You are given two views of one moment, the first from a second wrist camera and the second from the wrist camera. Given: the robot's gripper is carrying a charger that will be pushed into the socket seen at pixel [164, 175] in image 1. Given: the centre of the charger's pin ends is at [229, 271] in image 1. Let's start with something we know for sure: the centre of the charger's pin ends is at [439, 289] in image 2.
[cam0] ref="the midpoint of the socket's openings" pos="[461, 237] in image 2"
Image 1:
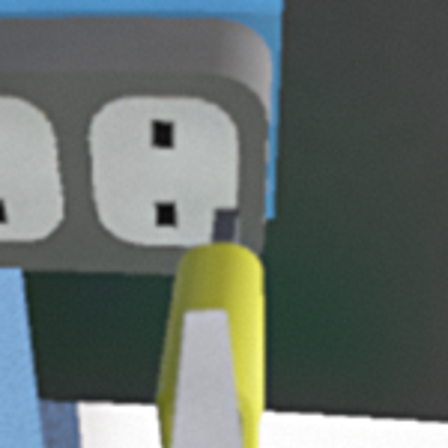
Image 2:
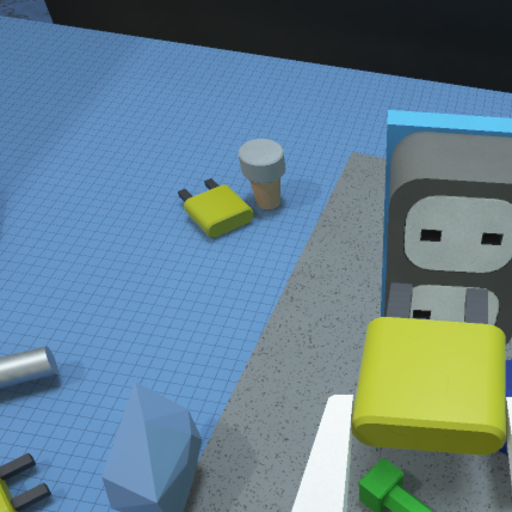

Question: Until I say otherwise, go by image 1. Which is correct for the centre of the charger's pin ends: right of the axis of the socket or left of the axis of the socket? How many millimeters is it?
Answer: right, 15 mm

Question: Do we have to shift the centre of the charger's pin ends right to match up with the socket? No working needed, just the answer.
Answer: no
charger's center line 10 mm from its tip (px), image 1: [225, 305]

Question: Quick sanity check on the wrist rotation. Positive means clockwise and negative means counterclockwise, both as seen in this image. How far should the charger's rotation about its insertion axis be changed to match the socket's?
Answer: 2.9°

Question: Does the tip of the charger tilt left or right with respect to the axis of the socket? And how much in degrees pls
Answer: right, 0.5°
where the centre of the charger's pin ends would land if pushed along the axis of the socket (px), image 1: [241, 138]

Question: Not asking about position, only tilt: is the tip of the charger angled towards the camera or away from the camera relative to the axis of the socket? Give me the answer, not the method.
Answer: away

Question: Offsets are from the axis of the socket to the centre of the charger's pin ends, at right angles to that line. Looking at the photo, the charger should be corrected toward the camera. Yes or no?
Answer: No
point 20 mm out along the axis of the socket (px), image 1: [154, 230]
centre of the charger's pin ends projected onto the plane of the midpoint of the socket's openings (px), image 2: [436, 194]
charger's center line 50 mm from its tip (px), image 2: [427, 433]
